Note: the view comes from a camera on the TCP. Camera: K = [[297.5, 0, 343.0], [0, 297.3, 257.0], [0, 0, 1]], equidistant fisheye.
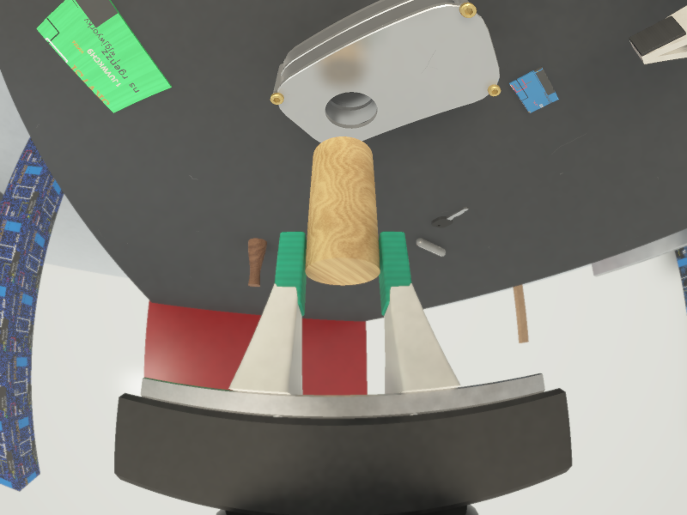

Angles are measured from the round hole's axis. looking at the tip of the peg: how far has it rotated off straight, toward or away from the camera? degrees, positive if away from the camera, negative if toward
+6°
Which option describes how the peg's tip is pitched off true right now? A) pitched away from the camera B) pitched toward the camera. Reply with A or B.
A
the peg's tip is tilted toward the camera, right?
no
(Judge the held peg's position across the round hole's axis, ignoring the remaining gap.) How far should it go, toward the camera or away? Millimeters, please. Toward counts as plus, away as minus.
-2 mm
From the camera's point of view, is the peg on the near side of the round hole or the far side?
The near side.
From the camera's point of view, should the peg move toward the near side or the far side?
Toward the far side.
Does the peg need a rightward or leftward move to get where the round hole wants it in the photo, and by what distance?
Rightward, 4 mm
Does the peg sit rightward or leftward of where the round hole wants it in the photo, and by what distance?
Leftward, 4 mm
